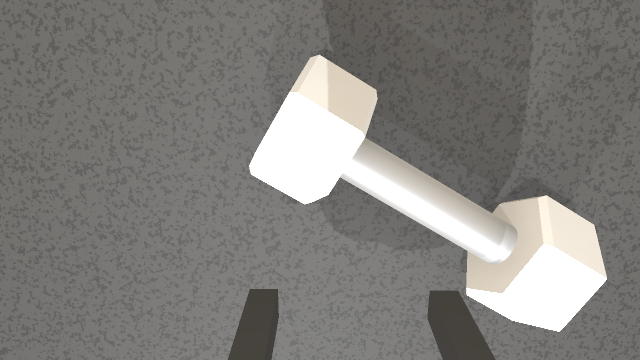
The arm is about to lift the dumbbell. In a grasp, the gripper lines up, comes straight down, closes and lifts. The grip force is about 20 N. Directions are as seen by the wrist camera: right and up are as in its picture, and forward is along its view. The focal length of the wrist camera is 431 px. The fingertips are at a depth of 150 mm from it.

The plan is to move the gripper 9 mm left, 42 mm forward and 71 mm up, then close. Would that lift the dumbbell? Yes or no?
No
